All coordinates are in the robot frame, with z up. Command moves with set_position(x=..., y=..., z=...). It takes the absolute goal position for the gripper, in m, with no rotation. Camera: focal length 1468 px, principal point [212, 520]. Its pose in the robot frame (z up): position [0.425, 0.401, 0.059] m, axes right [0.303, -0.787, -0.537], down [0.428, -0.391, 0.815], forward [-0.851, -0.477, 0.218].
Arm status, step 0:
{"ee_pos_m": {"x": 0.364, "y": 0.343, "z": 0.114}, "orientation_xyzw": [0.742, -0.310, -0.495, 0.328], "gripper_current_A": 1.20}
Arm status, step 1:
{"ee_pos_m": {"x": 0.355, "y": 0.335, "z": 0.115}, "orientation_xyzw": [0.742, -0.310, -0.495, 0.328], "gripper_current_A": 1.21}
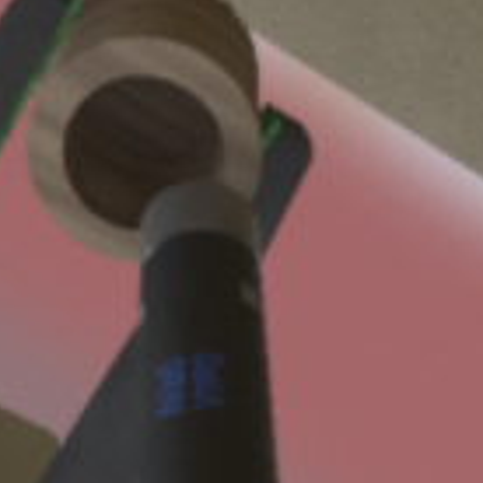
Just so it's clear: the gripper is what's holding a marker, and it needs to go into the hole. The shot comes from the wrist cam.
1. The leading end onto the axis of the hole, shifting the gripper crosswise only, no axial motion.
set_position(x=0.354, y=0.346, z=0.112)

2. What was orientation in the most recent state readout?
[0.742, -0.310, -0.495, 0.328]

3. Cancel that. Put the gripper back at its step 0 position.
set_position(x=0.364, y=0.343, z=0.114)
